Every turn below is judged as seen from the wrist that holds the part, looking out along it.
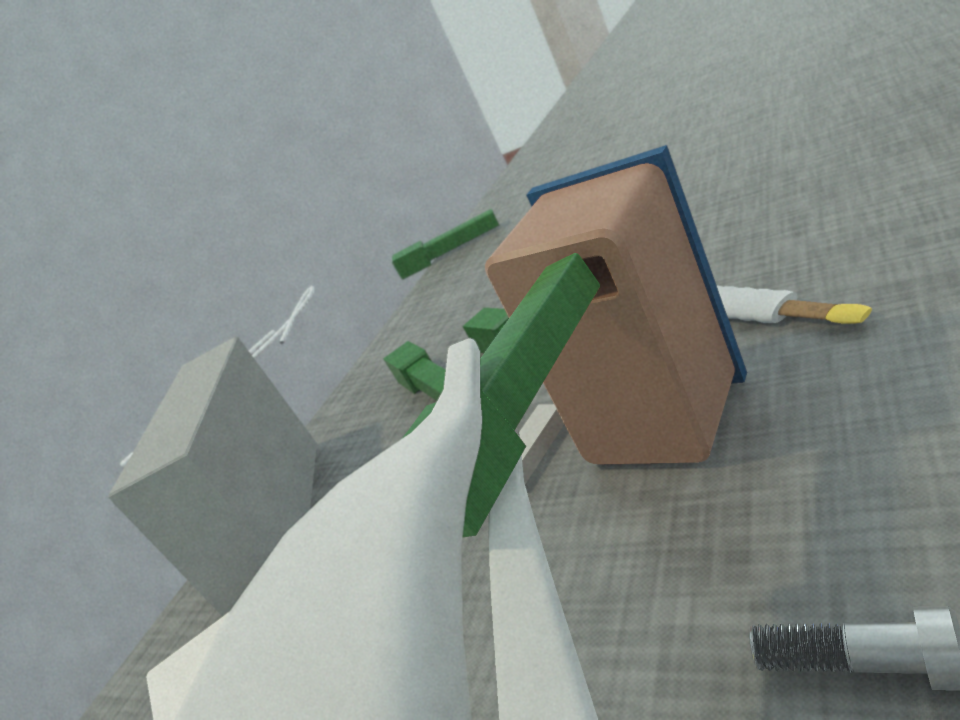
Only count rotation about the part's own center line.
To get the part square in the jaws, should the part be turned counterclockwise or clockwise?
Clockwise

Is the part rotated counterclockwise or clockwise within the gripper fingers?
Counterclockwise
